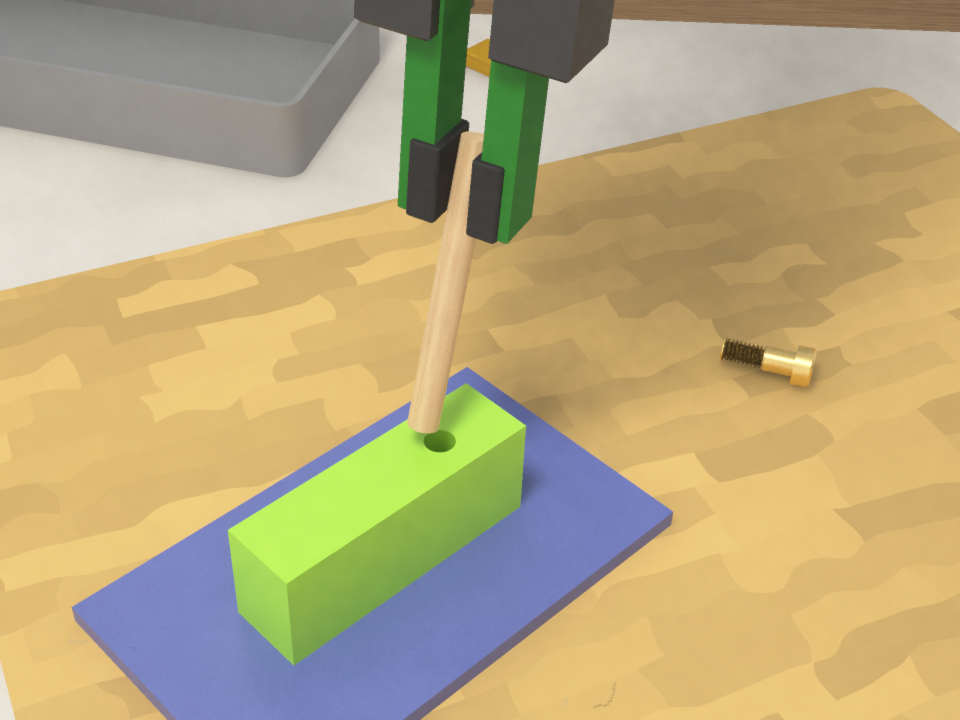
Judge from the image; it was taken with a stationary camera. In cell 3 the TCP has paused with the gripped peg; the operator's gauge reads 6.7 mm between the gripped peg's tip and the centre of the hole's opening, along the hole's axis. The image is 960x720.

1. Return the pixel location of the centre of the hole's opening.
(439, 441)
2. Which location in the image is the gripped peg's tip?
(423, 425)
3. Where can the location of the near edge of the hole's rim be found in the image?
(439, 452)
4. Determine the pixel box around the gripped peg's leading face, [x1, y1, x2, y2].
[407, 417, 438, 433]
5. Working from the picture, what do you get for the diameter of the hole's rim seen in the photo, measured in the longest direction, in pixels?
32 px
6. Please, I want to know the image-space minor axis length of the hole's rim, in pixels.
22 px
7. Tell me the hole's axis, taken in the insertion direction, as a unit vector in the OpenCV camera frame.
[-0.03, 0.76, 0.65]
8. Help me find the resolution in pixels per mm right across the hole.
3.9
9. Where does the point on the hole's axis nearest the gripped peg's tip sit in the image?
(439, 422)
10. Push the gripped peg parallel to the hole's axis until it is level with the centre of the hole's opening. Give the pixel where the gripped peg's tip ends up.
(422, 444)
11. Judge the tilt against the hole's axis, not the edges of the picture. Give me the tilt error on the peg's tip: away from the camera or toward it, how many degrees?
Toward the camera, 16°
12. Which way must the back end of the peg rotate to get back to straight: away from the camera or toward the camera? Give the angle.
Toward the camera, 16°
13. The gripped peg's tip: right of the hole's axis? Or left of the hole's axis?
Left
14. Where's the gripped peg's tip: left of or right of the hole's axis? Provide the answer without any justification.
Left
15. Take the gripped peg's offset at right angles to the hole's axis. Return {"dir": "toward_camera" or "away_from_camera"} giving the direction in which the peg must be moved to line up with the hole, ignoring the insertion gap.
{"dir": "away_from_camera"}
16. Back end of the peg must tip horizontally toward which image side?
Left
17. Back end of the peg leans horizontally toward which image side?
Right
